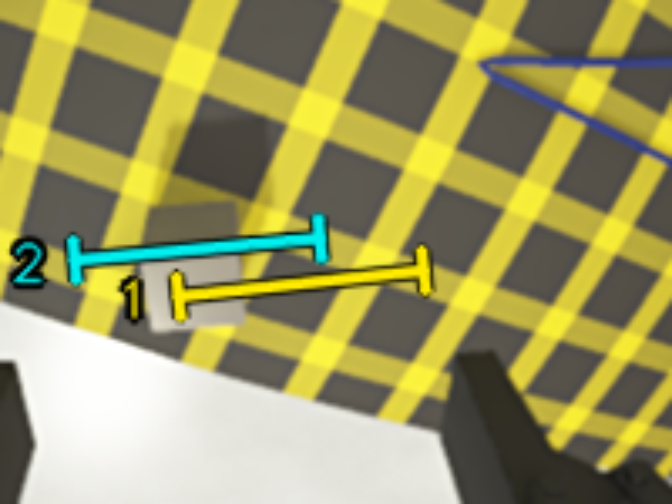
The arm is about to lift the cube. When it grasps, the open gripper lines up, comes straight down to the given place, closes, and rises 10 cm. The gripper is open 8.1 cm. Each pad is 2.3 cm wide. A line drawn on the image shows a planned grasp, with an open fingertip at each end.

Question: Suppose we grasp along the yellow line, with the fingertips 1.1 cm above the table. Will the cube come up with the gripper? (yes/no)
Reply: no
